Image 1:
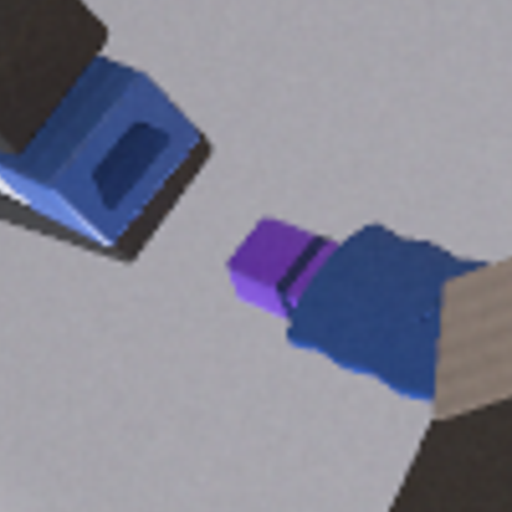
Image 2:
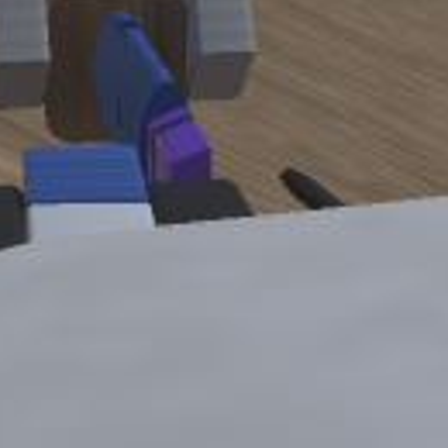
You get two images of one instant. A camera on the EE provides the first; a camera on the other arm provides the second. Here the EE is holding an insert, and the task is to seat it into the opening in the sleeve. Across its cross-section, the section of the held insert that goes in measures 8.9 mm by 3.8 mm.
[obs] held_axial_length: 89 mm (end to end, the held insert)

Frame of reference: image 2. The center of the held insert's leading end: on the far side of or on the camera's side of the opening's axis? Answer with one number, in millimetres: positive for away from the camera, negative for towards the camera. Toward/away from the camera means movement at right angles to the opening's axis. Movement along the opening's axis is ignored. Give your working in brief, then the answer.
Image 2: tip at x=191, y=195, opening at x=79, y=228
Image 1: tip at x=255, y=251, opening at x=127, y=161
Let g be the gap along the axis, d the offset away from image 2's camera, and s the offset to the right in image 2
s ≈ 9.9 mm
In image 2 it looks 1.5 mm out along the axis: 0.32 g - 0.94 d + 0.09 s = 1.5
In image 1 it looks 13.8 mm out along the axis: 0.55 g + 0.44 d + 0.71 s = 13.8
Solving: g = 10.1 mm, d = 2.8 mm
Final answer: 2.8
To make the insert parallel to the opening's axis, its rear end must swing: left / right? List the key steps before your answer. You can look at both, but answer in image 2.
Tip at x=191, y=195
50 mm back along its center line: x=115, y=66
If it were straight, that would be at x=147, y=60
The difference has a component of 32.1 px left
At about 9.03 px/mm, that's 32.1 / 9.03 = 3.6 mm
Its rear end leans asin(3.6 / 50) = 4° that way, so its tip points right
Final answer: right
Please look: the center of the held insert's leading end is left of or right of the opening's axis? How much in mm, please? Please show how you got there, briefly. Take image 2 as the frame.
Tip at x=191, y=195, opening at x=79, y=228
Gap along the axis ≈ 10.2 mm
Pushed straight in, it lands at x=203, y=232
Its miss has a component of 120.1 px right
Scale that way ≈ 12.18 px/mm
Offset = 120.1 / 12.18 = 9.9 mm
Final answer: 9.9 mm right
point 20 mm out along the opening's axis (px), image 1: x=249, y=215
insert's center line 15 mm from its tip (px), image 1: x=346, y=288
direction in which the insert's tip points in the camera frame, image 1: [-0.67, -0.33, 0.66]
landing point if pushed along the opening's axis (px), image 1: x=196, y=223
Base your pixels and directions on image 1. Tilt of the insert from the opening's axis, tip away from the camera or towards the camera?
away
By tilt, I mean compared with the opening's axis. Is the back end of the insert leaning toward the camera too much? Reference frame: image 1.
Yes
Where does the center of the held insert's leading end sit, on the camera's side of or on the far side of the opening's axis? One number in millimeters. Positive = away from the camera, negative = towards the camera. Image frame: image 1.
9.9
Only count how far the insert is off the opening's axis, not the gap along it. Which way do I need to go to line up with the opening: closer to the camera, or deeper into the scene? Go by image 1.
Closer to the camera.
